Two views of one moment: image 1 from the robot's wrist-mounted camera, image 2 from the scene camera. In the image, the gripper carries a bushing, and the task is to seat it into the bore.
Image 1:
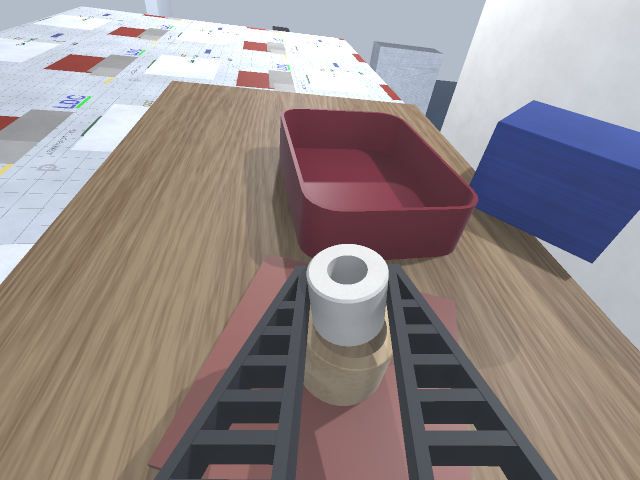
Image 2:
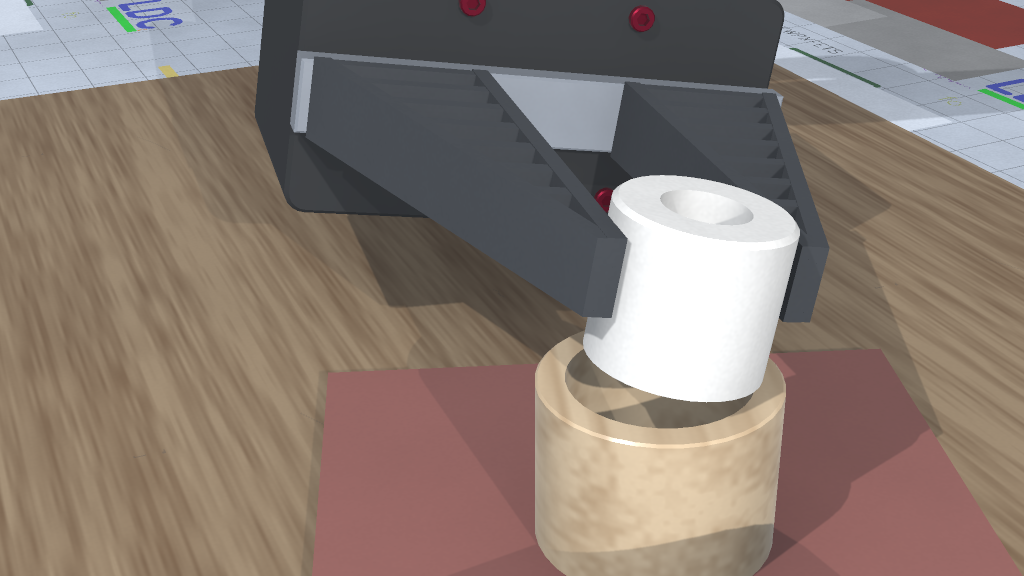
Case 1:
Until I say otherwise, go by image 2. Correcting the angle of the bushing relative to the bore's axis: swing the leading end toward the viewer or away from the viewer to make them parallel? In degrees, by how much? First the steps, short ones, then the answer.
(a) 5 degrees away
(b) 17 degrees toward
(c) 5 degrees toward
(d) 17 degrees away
If it were straight, the bushing would be seen about 61° from end-on
It's seen about 66° from end-on
Its tail end leans 66 - 61 = 5° away from the viewer, so its leading end points toward the viewer
=> a
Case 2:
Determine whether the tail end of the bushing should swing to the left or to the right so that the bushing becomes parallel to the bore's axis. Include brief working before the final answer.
Leading end at (672, 357)
20 mm back along its center line: (700, 236)
If it were straight, that would be at (678, 237)
The difference has a component of 21.5 px to the right
At about 6.92 px/mm, that's 21.5 / 6.92 = 3.1 mm
Its tail end leans asin(3.1 / 20) = 9° that way, so its leading end points to the left
=> Left
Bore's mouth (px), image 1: (350, 323)
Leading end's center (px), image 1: (348, 314)
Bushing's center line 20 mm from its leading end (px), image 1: (347, 278)
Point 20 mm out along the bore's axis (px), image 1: (359, 289)
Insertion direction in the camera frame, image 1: [-0.13, 0.76, 0.63]
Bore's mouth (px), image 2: (659, 377)
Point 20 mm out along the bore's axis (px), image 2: (664, 259)
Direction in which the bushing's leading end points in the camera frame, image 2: [-0.16, 0.91, 0.39]
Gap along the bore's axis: 4.0 mm
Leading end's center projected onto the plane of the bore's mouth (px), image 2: (671, 380)
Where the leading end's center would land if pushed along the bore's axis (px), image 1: (346, 320)
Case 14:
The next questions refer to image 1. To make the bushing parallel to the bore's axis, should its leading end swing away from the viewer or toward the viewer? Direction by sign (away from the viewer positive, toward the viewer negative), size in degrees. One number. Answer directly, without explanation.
-3
